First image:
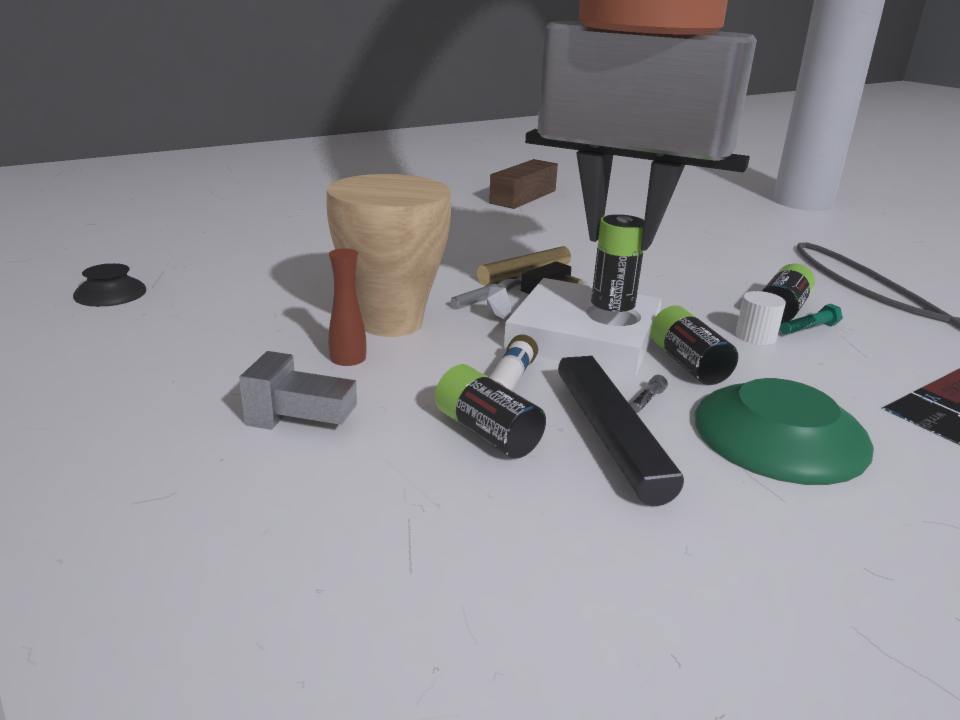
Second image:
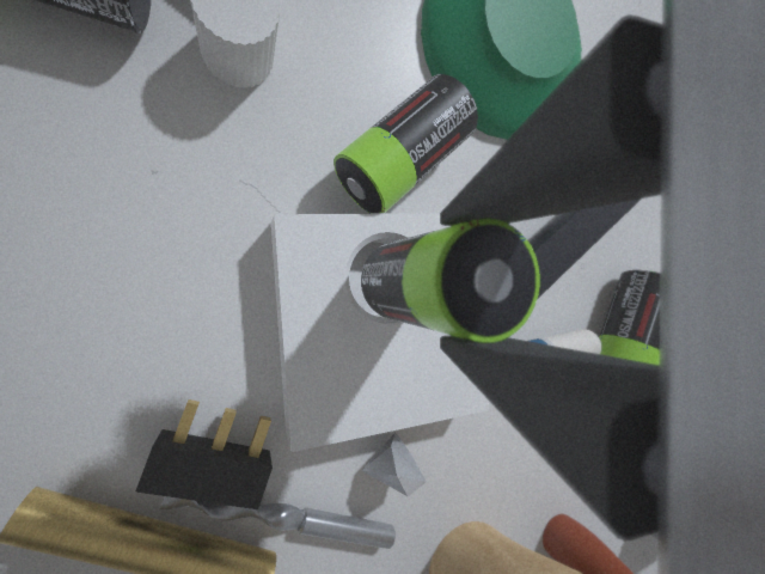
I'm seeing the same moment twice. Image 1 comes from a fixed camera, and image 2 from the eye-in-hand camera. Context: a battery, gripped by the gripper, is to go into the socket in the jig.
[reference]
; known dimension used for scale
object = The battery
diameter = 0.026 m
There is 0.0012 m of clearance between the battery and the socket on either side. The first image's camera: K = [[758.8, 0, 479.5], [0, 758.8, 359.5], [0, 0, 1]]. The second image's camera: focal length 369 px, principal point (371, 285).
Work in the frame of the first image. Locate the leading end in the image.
(613, 303)

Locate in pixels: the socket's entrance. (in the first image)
(613, 314)

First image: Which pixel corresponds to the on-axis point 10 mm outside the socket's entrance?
(615, 298)

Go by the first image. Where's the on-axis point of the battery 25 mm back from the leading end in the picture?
(618, 263)

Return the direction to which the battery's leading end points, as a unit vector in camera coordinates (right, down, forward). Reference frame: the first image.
[-0.04, 0.89, 0.46]

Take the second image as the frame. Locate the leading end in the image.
(397, 280)

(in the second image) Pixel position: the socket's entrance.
(389, 278)

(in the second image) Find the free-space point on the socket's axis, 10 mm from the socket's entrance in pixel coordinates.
(400, 277)

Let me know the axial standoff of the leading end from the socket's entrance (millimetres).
6.9 mm

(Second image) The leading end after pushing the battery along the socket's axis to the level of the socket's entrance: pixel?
(389, 280)

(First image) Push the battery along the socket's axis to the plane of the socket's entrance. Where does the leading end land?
(611, 314)

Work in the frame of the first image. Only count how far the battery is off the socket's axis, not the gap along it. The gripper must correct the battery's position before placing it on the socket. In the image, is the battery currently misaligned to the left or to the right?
To the left

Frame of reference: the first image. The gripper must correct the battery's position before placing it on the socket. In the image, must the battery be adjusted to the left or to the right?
To the right
